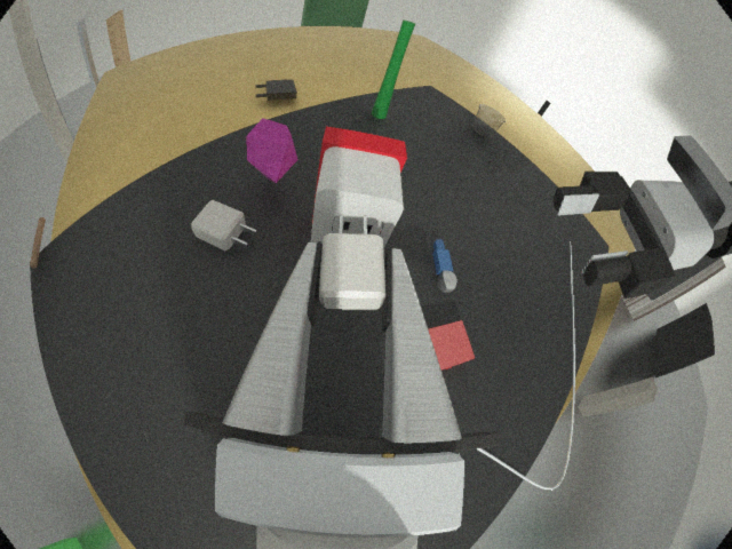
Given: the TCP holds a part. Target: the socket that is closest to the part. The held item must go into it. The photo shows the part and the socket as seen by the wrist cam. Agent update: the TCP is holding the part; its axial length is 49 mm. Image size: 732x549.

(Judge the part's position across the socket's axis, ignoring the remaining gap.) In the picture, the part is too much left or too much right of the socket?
Too much left
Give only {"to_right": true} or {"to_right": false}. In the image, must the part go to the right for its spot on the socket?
{"to_right": true}
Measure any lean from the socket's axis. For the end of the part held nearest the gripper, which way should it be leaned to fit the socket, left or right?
left
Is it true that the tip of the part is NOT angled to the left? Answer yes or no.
no
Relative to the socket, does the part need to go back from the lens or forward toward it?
Back from the lens, 8.5 mm.
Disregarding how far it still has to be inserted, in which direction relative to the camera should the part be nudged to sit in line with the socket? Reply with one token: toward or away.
away
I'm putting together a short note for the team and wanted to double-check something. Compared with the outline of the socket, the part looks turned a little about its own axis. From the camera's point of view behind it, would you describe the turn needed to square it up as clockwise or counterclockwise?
Clockwise
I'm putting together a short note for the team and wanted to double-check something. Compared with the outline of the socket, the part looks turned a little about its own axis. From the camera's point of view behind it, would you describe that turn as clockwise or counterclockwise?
Counterclockwise
